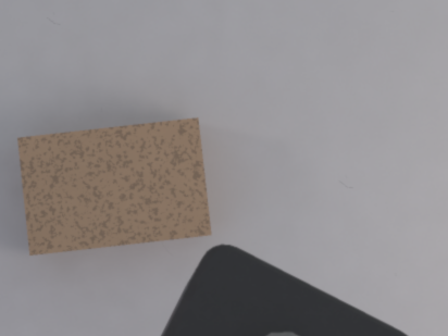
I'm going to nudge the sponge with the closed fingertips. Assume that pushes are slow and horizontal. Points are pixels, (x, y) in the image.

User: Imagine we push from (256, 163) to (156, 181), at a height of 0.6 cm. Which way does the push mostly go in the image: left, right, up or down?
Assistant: left

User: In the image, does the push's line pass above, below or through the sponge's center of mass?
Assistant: Through it

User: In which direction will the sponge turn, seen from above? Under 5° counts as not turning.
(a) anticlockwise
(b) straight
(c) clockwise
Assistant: b
